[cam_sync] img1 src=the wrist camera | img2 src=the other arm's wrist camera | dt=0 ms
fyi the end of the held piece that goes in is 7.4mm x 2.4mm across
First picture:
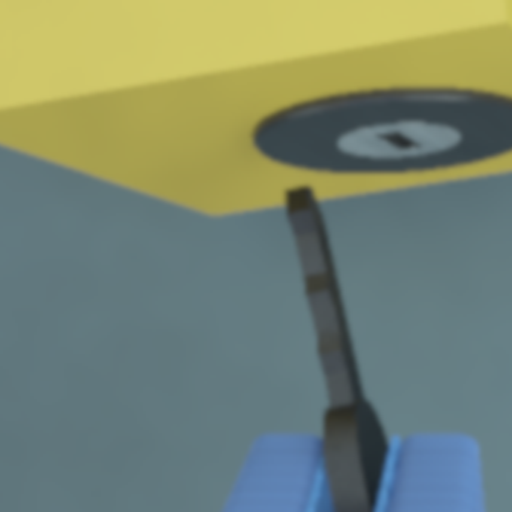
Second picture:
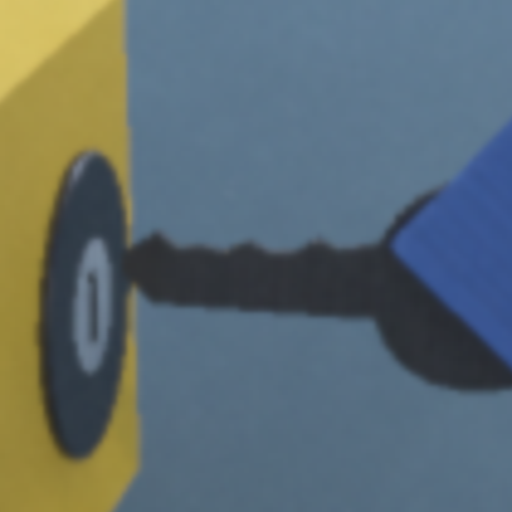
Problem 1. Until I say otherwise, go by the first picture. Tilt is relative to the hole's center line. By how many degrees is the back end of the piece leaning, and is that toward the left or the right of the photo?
8°, toward the right.
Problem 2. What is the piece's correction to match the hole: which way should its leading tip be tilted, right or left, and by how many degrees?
Right, 8 degrees
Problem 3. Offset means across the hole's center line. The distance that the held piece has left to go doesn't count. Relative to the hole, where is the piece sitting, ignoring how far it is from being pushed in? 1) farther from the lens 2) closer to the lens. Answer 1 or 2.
2
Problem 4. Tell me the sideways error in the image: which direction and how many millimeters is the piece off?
Left, 11 mm
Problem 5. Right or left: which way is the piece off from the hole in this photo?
It's off to the left.
